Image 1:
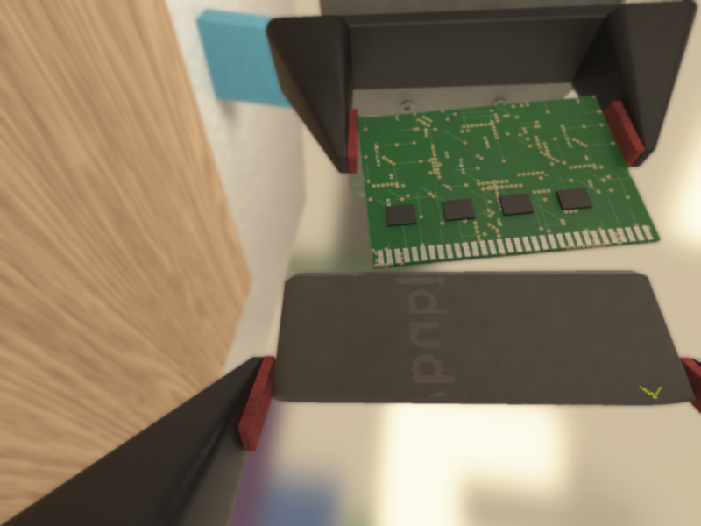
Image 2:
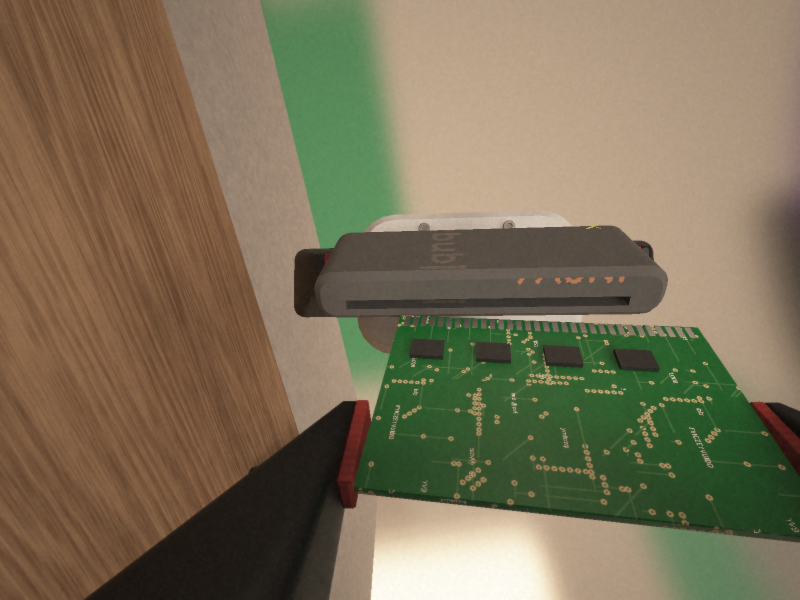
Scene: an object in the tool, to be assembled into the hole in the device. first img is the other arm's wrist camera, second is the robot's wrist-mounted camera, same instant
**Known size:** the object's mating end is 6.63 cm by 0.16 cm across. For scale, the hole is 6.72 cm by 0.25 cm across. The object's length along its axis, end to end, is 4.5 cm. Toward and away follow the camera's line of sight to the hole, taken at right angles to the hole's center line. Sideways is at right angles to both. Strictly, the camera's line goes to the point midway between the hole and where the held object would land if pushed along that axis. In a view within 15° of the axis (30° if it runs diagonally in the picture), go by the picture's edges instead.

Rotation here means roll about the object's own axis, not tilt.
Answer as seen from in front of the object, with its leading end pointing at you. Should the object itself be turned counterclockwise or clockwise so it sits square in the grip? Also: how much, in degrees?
0°
